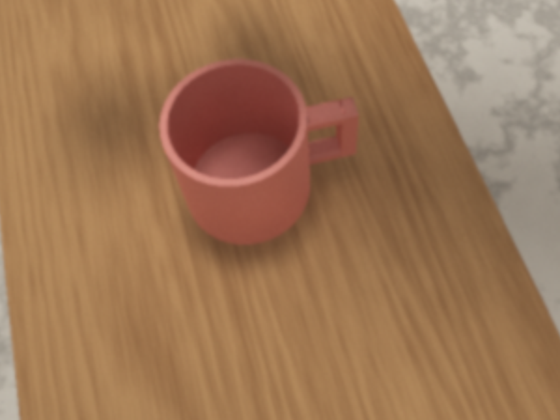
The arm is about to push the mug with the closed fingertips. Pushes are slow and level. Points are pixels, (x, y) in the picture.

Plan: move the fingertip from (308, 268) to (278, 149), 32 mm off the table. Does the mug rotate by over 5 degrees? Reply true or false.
true
